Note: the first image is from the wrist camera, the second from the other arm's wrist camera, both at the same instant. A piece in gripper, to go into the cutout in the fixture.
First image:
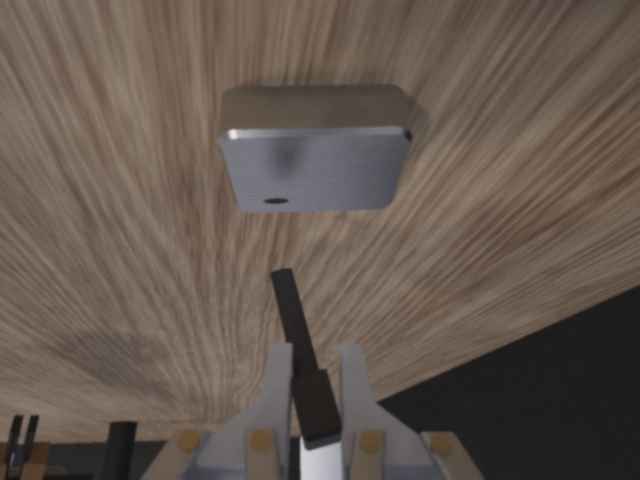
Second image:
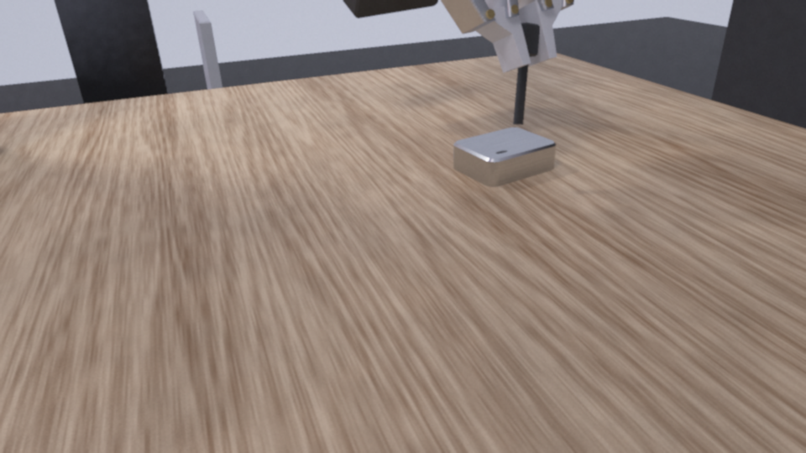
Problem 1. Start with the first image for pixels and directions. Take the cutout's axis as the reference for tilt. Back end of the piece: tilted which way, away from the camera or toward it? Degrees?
Toward the camera, 13°
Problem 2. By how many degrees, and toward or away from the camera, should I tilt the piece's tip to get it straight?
13 degrees, toward the camera.
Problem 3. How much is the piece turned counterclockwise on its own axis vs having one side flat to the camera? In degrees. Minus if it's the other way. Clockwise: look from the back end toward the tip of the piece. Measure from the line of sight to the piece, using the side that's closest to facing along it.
-3
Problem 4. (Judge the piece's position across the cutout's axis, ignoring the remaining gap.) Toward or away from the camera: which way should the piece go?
Toward the camera
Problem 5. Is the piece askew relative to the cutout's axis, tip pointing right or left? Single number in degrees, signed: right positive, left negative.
-12
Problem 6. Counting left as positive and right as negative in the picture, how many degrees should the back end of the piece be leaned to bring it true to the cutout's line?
12°
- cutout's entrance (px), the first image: [276, 201]
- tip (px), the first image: [280, 271]
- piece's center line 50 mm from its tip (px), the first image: [322, 434]
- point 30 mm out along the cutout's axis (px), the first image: [274, 292]
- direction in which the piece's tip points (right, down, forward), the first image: [-0.26, -0.73, 0.63]
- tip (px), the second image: [518, 124]
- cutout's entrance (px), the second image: [501, 152]
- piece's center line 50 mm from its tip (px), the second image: [526, 27]
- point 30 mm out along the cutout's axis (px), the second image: [504, 100]
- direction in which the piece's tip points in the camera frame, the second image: [-0.05, 0.98, 0.19]
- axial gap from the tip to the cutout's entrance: 18.9 mm
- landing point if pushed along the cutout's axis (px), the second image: [516, 157]
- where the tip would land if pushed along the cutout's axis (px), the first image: [281, 218]
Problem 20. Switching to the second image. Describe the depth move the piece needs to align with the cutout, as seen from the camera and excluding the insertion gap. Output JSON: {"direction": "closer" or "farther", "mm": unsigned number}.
{"direction": "farther", "mm": 7.8}
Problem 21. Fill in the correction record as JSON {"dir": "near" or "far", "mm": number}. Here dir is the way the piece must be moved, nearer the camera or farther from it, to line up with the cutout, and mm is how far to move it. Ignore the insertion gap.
{"dir": "far", "mm": 7.8}
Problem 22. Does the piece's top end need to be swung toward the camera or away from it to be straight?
The top end needs to be swung toward the camera.
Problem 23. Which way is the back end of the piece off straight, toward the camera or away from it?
Away from the camera, by 18°.
